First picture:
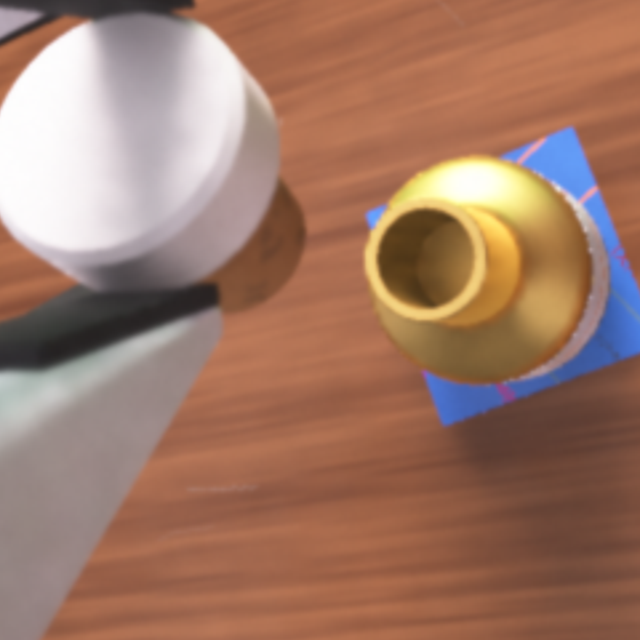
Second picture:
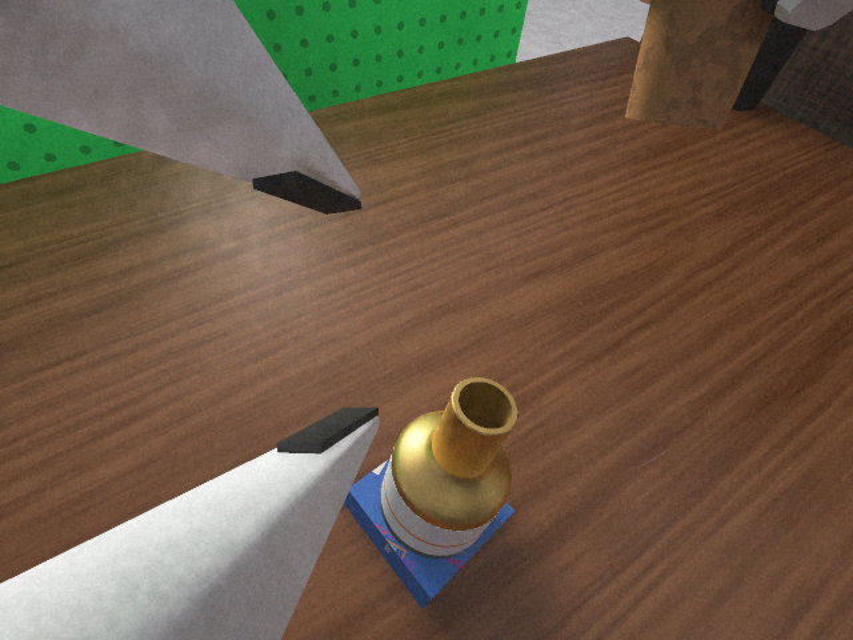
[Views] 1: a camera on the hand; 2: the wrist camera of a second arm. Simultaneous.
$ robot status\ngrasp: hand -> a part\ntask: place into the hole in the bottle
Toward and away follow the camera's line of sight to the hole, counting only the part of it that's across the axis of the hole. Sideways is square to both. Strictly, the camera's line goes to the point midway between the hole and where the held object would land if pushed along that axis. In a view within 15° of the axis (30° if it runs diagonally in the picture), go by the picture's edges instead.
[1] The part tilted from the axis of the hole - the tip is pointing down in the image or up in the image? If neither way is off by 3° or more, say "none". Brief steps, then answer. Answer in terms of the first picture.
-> Tip at x=235, y=242
20 mm back along its center line: x=147, y=162
If it were straight, that would be at x=144, y=226
The difference has a component of 64.5 px up in the image
At about 11.31 px/mm, that's 64.5 / 11.31 = 5.7 mm
Its back end leans asin(5.7 / 20) = 17° that way, so its tip points down in the image
Final answer: Down
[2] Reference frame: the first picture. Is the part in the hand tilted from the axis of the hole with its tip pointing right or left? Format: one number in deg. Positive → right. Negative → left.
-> 1
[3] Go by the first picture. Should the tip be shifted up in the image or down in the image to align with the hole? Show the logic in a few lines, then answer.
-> Tip at x=235, y=242, hole at x=425, y=258
Gap along the axis ≈ 88.1 mm
Pushed straight in, it lands at x=445, y=278
Its miss has a component of 20.5 px down in the image
Scale that way ≈ 5.98 px/mm
Offset = 20.5 / 5.98 = 3.4 mm
Final answer: Up
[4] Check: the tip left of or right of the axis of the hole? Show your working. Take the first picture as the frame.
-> Tip at x=235, y=242, hole at x=425, y=258
Gap along the axis ≈ 88.1 mm
Pushed straight in, it lands at x=445, y=278
Its miss has a component of 20.3 px right
Scale that way ≈ 5.8 px/mm
Offset = 20.3 / 5.8 = 3.5 mm
Final answer: Right
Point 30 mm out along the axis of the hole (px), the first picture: x=372, y=246
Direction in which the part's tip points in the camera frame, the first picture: [0.30, 0.39, 0.87]
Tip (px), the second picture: x=672, y=122
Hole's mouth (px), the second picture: x=485, y=404
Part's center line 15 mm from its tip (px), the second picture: x=707, y=16
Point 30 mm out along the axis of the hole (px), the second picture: x=521, y=339
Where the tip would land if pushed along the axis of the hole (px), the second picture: x=500, y=411
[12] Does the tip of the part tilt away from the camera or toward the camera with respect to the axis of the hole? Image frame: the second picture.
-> Toward
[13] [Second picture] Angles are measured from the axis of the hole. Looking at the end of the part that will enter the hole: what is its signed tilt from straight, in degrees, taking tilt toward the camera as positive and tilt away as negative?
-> 10°
